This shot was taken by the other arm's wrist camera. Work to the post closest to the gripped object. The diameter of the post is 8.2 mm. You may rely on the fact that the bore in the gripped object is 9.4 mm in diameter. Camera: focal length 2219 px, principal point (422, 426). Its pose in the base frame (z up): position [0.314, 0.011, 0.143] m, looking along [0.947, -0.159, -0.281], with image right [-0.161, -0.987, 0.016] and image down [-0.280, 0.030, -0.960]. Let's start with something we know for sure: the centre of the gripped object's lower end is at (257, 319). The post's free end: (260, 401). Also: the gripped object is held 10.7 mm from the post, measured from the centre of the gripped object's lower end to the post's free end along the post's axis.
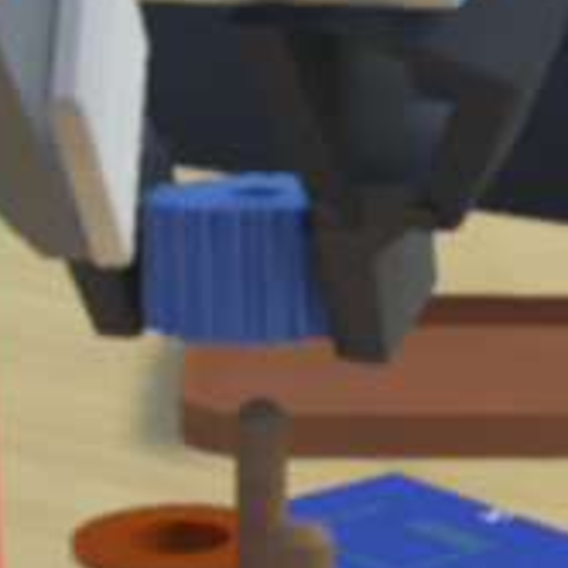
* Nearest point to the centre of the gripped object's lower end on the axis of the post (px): (260, 334)
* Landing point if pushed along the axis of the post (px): (257, 385)
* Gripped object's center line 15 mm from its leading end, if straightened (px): (256, 226)
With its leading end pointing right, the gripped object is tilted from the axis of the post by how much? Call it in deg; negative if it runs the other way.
1
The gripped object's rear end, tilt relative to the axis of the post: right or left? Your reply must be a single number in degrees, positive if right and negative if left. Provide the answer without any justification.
-1
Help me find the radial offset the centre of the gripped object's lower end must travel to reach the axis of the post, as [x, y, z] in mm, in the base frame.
[-9.6, 0.4, 0.0]
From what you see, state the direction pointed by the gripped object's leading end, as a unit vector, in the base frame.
[-0.02, -0.02, -1.00]
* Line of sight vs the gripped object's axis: 77°
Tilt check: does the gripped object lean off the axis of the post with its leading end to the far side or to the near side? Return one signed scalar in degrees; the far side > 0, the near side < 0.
-1
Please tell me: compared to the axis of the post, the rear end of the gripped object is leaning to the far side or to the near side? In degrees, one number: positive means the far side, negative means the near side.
1
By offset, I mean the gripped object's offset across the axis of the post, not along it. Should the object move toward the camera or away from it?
toward
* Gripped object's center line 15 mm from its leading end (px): (254, 226)
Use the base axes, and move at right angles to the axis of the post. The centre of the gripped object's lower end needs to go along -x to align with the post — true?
Yes
